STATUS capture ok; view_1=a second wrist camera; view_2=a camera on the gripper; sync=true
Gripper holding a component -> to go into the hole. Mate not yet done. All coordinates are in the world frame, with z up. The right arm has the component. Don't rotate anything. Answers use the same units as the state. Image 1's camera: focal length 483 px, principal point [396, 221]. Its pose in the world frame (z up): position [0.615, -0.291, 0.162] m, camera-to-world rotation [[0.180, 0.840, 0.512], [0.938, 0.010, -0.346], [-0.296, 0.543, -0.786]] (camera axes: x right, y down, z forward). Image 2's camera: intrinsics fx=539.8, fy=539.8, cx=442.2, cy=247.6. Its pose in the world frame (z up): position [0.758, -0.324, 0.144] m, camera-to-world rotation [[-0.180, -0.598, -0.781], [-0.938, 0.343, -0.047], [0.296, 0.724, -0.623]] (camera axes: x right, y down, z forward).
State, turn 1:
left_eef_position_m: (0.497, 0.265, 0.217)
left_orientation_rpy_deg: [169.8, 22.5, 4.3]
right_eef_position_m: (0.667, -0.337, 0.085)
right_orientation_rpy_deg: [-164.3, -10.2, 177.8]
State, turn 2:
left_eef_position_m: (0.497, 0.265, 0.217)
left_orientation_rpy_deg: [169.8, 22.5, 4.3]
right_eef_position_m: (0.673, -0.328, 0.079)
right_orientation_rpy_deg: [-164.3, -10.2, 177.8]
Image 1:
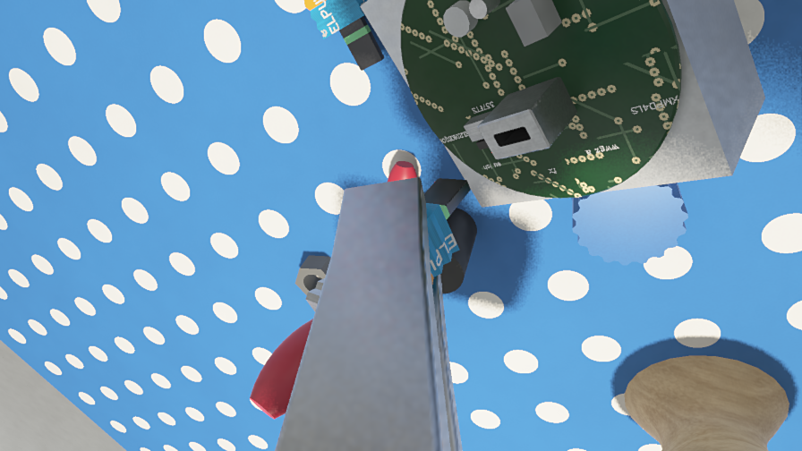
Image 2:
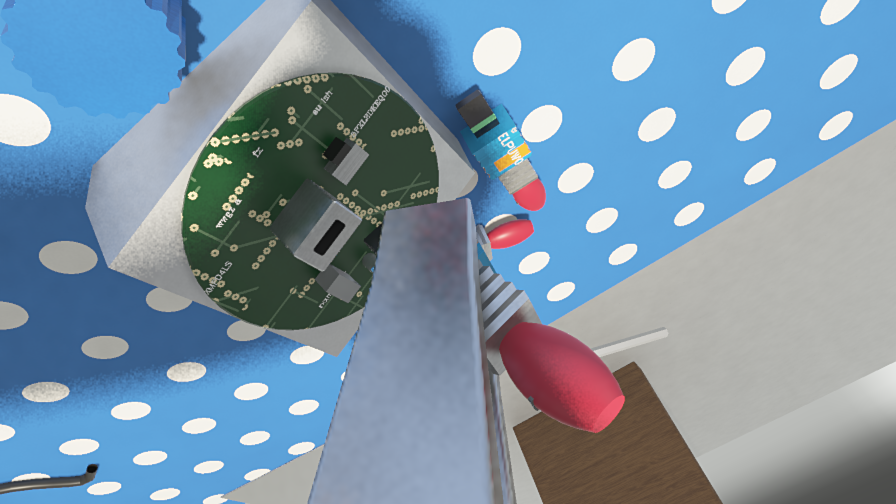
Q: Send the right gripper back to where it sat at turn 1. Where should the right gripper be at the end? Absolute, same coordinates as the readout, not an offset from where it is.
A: (0.667, -0.337, 0.085)
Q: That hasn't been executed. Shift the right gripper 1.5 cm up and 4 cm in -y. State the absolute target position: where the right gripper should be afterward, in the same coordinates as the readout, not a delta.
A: (0.673, -0.368, 0.094)
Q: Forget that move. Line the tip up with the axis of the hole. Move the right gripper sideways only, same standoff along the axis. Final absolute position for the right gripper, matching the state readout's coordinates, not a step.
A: (0.668, -0.321, 0.083)
